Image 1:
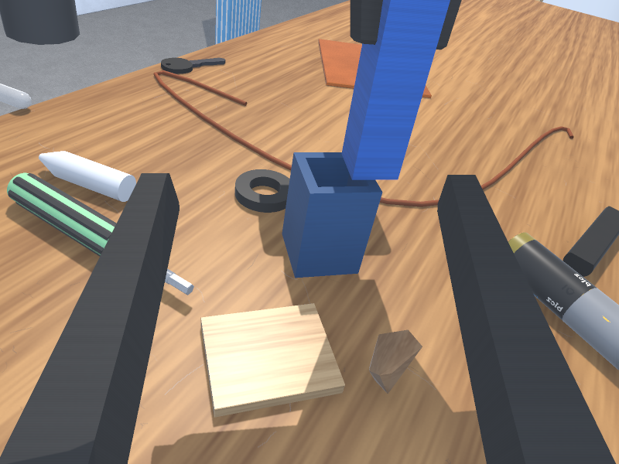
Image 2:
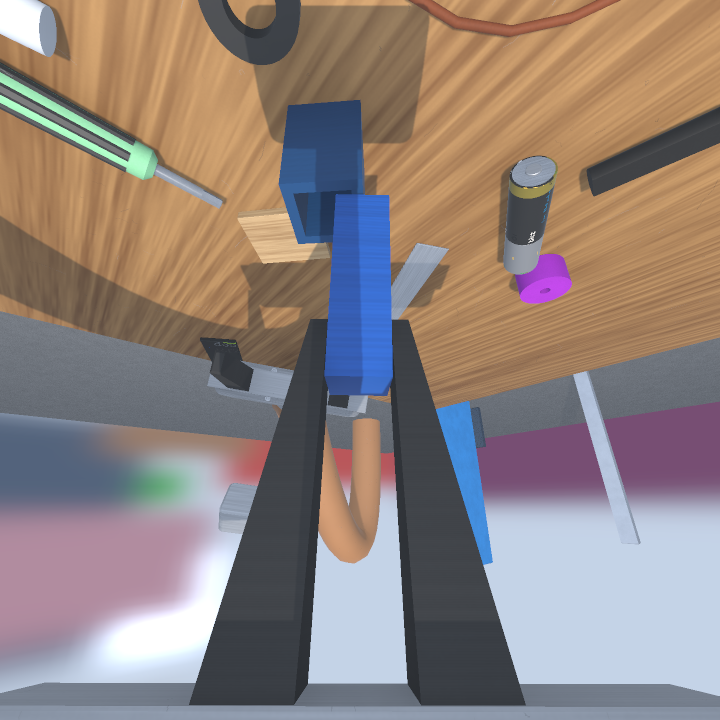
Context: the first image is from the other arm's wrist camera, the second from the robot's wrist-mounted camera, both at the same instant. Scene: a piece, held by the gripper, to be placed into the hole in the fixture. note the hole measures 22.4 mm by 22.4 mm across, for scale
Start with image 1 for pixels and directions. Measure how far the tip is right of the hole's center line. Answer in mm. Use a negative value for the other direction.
13.1
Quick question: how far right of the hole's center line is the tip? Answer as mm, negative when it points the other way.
13.1
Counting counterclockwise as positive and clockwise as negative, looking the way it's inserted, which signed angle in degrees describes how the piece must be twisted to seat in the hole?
4°
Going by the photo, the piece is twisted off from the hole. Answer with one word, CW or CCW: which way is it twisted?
CW
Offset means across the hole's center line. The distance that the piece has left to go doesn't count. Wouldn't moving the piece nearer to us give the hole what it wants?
Yes
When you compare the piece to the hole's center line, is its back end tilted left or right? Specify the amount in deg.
left, 1 degree
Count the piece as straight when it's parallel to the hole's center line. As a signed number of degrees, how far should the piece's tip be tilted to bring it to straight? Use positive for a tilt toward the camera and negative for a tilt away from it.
+2°
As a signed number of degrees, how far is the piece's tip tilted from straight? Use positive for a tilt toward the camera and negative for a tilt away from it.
-2°
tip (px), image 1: [369, 166]
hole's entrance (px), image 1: [336, 171]
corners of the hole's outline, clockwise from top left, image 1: [305, 157], [353, 157], [369, 186], [318, 187]
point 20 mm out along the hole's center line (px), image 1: [345, 129]
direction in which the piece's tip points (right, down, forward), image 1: [-0.12, 0.75, 0.65]
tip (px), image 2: [362, 215]
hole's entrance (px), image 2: [326, 215]
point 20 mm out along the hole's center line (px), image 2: [325, 253]
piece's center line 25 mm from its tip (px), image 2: [361, 265]
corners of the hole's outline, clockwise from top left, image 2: [293, 193], [351, 189], [355, 233], [305, 236]
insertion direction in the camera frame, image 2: [-0.01, -0.92, 0.39]
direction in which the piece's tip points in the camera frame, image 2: [0.02, -0.93, 0.38]
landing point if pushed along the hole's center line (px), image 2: [362, 211]
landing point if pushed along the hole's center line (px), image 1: [367, 170]
